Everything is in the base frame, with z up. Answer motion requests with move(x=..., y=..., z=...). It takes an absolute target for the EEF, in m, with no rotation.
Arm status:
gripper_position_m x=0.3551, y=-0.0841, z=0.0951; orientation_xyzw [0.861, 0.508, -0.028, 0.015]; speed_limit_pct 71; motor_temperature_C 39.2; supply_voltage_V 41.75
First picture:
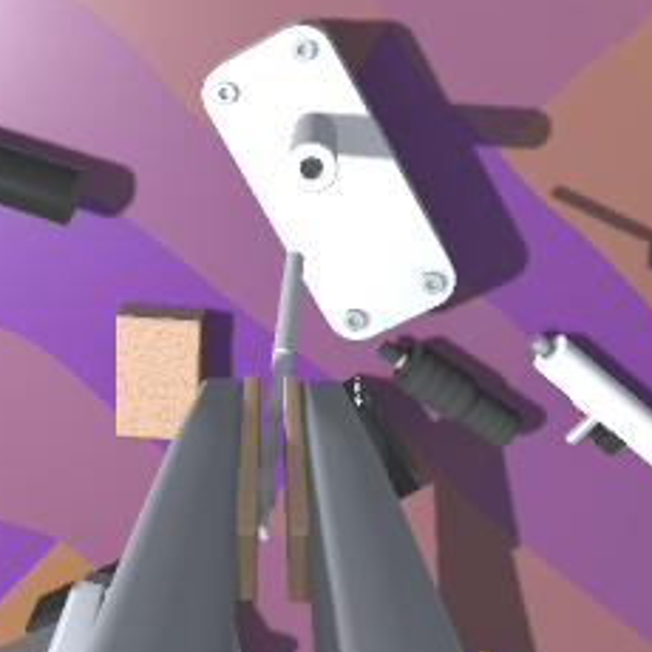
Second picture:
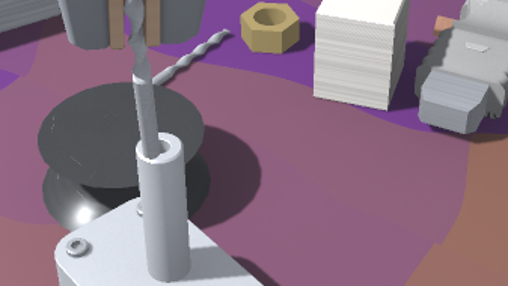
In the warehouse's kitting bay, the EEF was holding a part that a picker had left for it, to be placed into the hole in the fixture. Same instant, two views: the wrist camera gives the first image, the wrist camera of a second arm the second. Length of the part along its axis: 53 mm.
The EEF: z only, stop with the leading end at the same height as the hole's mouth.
move(x=0.3551, y=-0.0841, z=0.0853)

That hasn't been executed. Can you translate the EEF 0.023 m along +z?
move(x=0.3551, y=-0.0841, z=0.1181)

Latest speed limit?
71%
